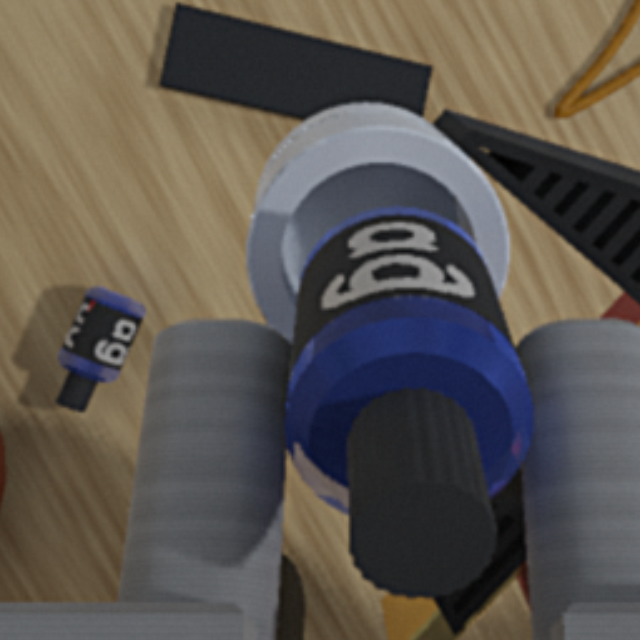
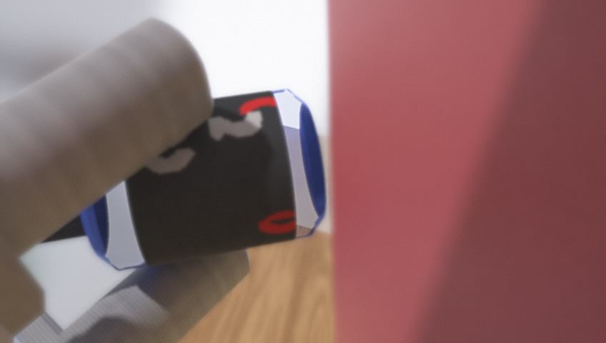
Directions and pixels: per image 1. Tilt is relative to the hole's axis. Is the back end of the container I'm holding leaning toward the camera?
No.
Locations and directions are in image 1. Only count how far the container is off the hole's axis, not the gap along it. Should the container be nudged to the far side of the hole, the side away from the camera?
No
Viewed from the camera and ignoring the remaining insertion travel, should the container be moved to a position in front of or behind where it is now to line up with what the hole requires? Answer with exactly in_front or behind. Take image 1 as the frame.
in_front
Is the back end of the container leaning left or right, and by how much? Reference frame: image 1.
Left, 5°
